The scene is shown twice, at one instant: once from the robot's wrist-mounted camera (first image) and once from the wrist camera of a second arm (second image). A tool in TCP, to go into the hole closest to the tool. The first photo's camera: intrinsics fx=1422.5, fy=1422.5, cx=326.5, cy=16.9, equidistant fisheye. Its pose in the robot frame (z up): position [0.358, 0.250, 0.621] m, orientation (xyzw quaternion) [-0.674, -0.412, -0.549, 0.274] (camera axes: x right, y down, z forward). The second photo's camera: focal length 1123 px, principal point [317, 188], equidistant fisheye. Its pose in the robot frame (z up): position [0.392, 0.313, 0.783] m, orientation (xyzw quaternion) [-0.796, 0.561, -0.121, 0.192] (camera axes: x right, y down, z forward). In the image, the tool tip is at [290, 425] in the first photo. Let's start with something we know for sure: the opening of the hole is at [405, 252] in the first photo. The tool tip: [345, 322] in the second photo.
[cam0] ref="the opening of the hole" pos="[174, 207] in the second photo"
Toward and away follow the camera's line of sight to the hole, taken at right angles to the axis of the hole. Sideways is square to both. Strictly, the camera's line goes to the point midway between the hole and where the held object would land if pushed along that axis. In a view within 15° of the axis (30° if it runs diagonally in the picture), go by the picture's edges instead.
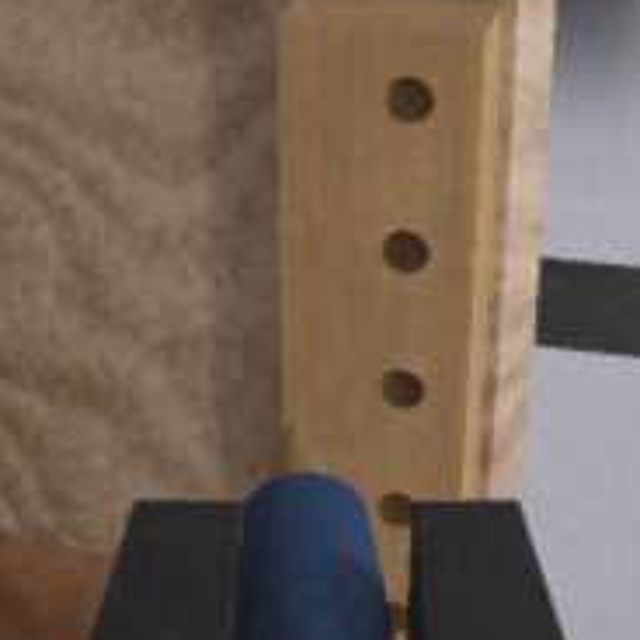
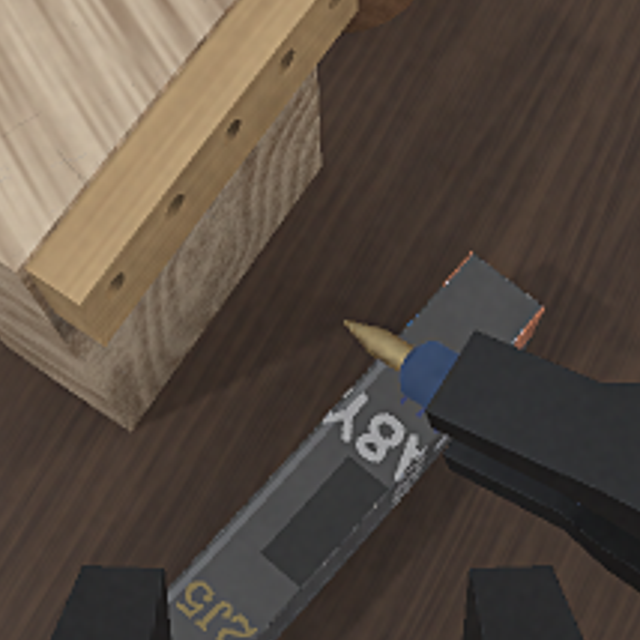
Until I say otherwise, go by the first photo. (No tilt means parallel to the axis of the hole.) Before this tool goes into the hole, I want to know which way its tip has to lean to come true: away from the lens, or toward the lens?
Toward the lens
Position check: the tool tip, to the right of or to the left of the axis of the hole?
left
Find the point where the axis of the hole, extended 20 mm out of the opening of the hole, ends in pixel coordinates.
[364, 338]
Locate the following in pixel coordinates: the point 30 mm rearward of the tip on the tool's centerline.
[314, 612]
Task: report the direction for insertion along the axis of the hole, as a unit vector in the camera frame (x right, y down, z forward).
[0.26, -0.31, 0.92]
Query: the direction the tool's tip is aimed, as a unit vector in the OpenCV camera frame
[-0.08, -0.21, 0.98]
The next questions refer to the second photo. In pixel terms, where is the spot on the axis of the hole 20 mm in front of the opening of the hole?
[261, 259]
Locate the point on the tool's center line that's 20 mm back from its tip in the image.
[429, 373]
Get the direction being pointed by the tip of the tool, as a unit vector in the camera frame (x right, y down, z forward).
[-0.71, -0.39, 0.58]
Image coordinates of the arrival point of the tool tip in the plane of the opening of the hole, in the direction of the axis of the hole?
[172, 217]
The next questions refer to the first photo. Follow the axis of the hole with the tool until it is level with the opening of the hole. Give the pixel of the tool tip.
[386, 239]
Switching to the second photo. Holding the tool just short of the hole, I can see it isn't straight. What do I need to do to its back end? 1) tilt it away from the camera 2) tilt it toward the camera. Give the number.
1
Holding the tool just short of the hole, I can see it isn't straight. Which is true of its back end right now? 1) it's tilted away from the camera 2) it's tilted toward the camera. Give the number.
2
